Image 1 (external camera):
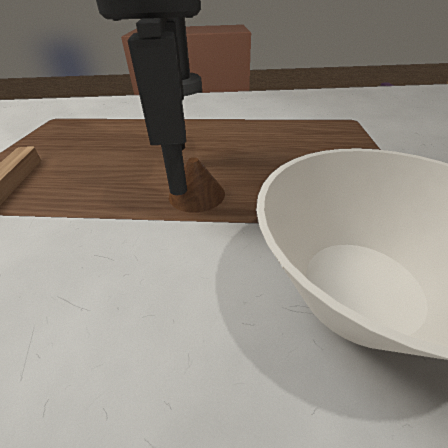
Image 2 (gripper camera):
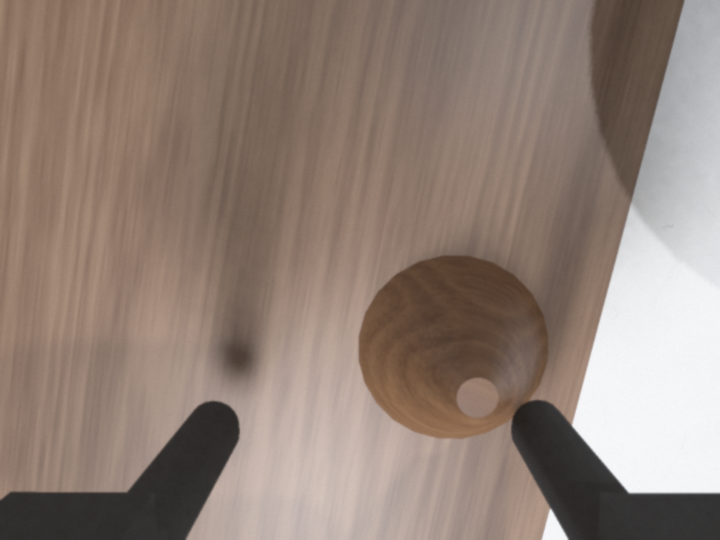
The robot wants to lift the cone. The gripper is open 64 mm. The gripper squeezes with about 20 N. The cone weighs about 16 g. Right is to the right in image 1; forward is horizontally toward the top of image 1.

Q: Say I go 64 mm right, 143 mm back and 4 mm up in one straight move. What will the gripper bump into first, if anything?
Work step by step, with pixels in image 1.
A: Path of the gripper's tip: (178, 167) to (272, 307)
Height above the table: 17 mm to 21 mm
After 42 mm, a finger hits the cone at (192, 168).
Answer: The cone
